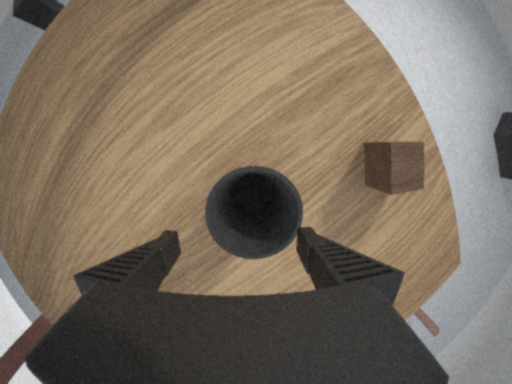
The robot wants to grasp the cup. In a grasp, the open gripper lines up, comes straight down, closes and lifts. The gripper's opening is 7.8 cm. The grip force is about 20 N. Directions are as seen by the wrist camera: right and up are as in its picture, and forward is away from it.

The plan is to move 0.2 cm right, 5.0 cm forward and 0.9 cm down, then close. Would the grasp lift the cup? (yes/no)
no

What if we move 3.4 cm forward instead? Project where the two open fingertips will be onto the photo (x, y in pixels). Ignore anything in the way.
(194, 232) and (288, 230)

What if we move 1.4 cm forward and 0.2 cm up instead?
(186, 235) and (292, 232)

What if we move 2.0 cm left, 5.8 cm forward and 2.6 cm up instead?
(180, 200) and (262, 197)

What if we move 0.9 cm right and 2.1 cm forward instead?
(200, 236) and (303, 233)
